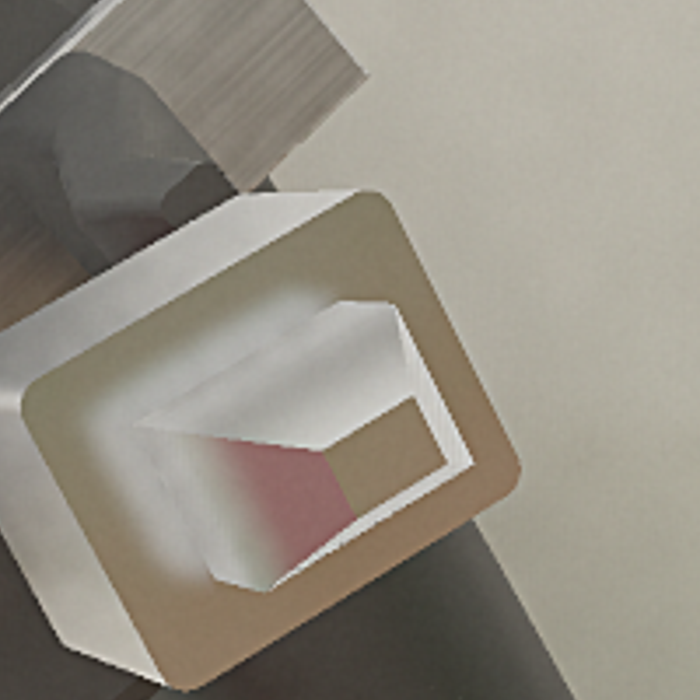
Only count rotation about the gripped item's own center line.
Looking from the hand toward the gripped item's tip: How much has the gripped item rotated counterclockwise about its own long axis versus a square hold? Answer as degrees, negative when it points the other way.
14

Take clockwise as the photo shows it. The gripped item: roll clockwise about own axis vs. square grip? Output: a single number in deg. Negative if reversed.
14

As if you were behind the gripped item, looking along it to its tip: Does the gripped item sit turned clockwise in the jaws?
no

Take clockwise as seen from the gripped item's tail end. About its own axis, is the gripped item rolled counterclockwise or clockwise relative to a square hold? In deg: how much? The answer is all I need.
14° counterclockwise
